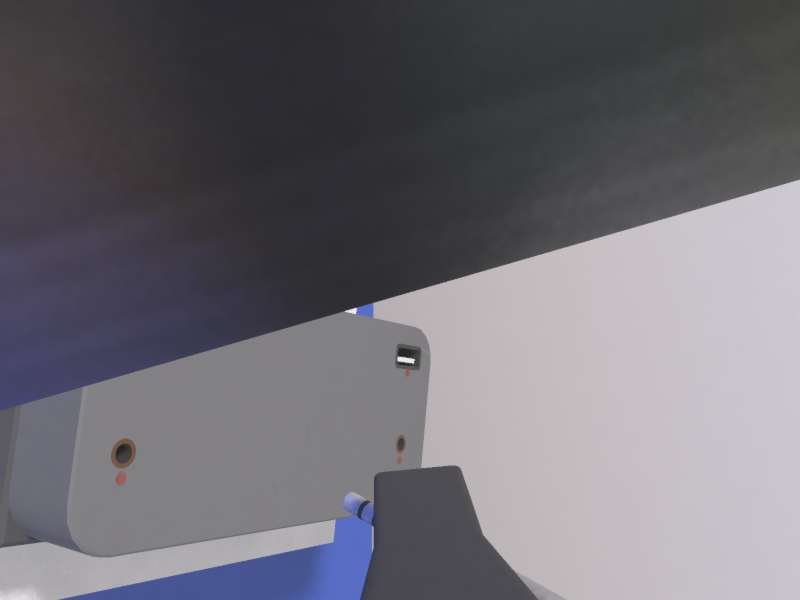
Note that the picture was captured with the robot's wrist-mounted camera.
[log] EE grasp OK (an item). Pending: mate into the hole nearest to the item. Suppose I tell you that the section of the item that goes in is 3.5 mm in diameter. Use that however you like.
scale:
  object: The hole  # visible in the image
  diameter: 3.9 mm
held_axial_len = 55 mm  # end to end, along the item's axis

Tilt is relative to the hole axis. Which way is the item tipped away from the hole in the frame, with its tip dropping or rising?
rising
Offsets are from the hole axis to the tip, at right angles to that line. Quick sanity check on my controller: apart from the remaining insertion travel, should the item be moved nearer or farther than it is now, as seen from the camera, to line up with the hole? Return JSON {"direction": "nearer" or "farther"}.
{"direction": "nearer"}
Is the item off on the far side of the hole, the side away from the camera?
Yes
